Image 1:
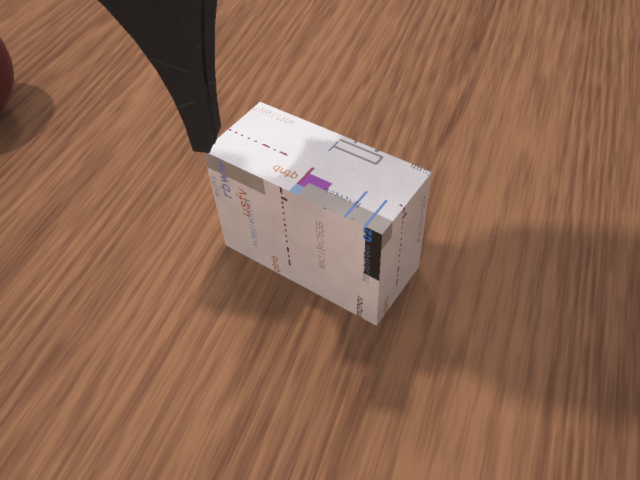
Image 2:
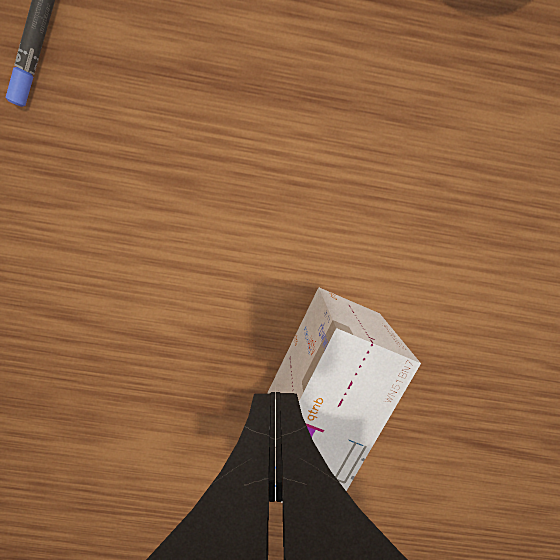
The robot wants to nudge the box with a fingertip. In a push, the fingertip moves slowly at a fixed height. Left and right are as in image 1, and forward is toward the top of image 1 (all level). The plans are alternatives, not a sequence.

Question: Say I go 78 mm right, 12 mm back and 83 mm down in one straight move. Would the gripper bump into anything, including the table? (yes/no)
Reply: yes

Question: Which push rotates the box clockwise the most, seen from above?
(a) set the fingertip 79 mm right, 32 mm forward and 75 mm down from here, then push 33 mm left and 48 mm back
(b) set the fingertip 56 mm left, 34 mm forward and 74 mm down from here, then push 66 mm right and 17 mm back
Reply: (a)
